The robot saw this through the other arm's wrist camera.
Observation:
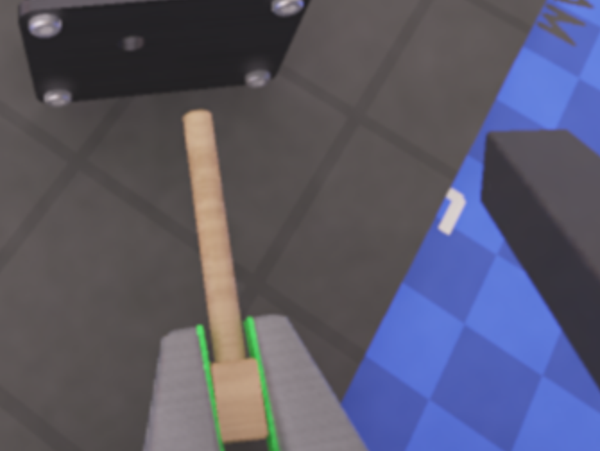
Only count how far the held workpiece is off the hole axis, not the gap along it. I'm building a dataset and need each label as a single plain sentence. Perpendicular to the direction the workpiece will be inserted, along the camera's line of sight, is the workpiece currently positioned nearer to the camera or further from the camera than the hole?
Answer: It is positioned further from the camera.
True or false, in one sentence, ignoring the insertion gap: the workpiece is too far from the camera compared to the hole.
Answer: True, it is too far from the camera.
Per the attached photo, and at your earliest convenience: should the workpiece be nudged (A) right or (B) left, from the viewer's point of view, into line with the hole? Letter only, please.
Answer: B
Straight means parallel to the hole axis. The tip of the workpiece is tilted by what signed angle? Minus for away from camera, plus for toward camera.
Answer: +5°
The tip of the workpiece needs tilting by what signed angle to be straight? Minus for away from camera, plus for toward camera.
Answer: -5°
